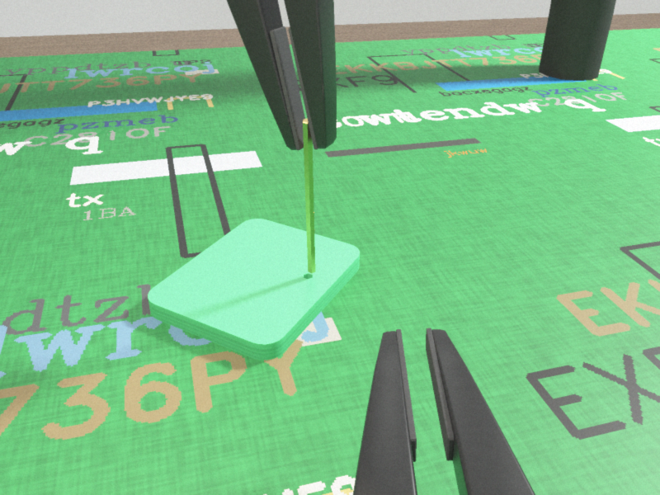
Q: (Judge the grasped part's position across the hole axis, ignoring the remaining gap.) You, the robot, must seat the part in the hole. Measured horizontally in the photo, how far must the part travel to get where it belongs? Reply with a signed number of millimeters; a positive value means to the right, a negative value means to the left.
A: -1.6 mm
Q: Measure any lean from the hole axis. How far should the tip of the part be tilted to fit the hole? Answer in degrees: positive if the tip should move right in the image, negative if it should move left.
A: -2°
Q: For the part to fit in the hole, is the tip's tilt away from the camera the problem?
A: Yes
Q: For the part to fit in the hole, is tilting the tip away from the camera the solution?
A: No
